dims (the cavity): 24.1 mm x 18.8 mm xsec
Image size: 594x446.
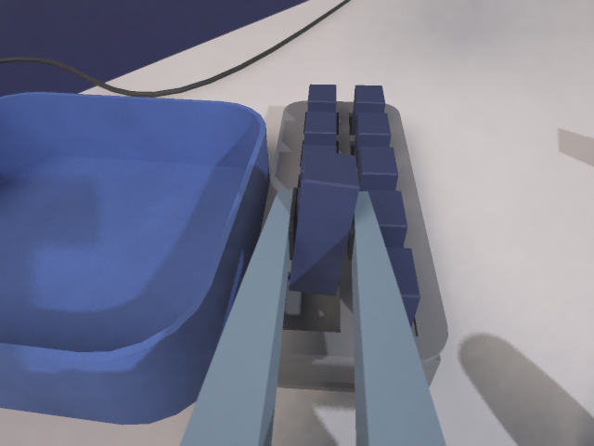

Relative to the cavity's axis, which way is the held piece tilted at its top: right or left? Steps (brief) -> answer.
Tip at (312, 273)
30 mm back along its center line: (326, 193)
If it were straight, that would be at (314, 202)
The difference has a component of 12.5 px right
At about 3.58 px/mm, that's 12.5 / 3.58 = 3.5 mm
Its top leans asin(3.5 / 30) = 7° that way, so its tip points left
Answer: Right
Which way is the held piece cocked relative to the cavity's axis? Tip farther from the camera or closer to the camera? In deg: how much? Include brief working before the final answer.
If it were straight, the held piece would be seen about 40° from end-on
It's seen about 50° from end-on
Its top leans 50 - 40 = 10° farther from the camera, so its tip points closer to the camera
Answer: Closer, 10 degrees
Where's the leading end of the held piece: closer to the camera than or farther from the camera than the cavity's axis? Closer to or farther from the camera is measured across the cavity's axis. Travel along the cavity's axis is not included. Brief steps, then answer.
Tip at (312, 273), cavity at (312, 300)
Gap along the axis ≈ 12.4 mm
Pushed straight in, it lands at (312, 296)
Its miss has a component of 3.4 px farther from the camera
Scale that way ≈ 2.39 px/mm
Offset = 3.4 / 2.39 = 1.4 mm
Answer: Farther
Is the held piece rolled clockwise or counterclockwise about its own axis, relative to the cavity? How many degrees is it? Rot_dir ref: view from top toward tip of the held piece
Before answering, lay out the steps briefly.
Across its tip, its midline runs from (292, 270) to (333, 276)
Matched to the cavity, that would run from (292, 270) to (333, 276)
So it's rolled about 0°
Answer: 0 degrees
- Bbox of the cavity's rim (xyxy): [281, 271, 340, 332]
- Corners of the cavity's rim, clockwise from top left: (288, 271), (339, 274), (340, 332), (281, 329)
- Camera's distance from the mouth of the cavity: 14.6 cm
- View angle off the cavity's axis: 36 degrees
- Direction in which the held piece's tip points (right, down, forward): [-0.11, 0.83, 0.55]
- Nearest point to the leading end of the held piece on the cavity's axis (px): (313, 276)
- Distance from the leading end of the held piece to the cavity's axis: 1.4 mm
